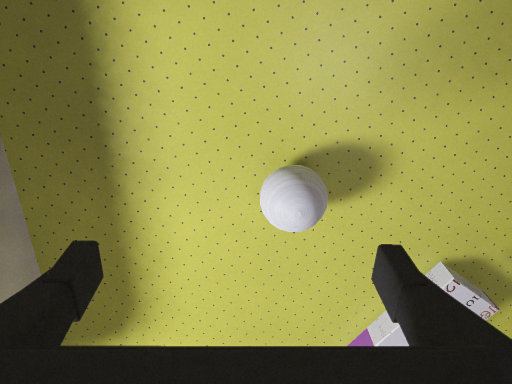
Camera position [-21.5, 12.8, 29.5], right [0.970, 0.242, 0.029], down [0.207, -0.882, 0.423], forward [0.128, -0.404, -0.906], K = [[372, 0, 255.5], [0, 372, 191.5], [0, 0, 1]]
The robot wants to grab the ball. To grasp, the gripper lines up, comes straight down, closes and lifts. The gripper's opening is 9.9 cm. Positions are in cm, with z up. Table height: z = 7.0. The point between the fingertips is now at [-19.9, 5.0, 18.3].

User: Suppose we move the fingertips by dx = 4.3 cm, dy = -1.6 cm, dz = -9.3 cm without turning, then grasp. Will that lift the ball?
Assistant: Yes.

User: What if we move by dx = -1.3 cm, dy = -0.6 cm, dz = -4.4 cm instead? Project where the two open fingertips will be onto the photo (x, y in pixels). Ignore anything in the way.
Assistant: [104, 208] and [315, 212]

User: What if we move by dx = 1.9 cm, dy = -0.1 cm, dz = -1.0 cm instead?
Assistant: [160, 256] and [409, 259]
